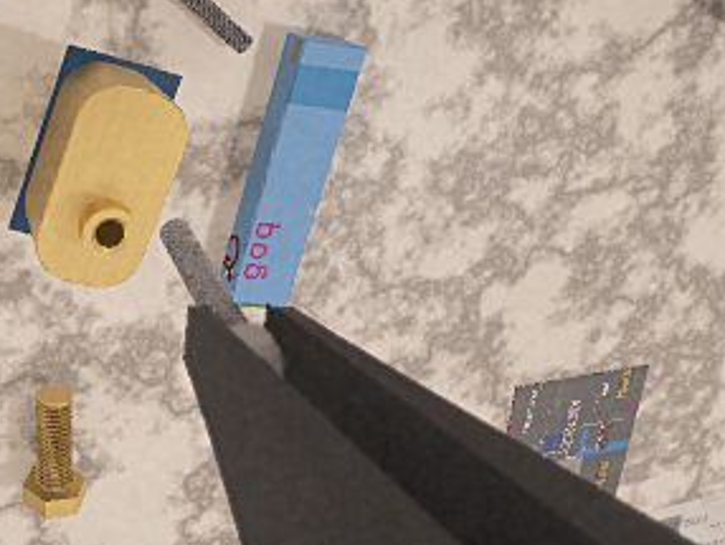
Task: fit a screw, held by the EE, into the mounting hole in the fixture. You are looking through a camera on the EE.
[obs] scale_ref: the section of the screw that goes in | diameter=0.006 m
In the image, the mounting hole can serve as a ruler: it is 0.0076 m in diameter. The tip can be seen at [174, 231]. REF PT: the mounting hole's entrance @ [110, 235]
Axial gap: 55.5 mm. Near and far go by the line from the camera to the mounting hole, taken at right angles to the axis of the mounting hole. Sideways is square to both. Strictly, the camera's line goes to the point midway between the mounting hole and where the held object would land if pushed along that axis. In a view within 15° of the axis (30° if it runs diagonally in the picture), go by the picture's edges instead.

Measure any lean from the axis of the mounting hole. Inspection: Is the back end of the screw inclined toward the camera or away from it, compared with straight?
The back end is inclined 6° away from the camera.
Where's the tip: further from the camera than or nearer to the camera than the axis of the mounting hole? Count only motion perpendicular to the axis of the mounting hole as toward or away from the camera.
Nearer
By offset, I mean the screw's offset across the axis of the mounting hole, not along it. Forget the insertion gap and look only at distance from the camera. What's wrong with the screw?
Too close to the camera.
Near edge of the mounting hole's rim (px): [103, 224]
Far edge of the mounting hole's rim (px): [117, 247]
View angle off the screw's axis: 31°
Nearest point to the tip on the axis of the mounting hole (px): [158, 335]
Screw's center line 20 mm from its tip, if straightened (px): [202, 273]
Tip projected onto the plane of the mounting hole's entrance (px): [121, 153]
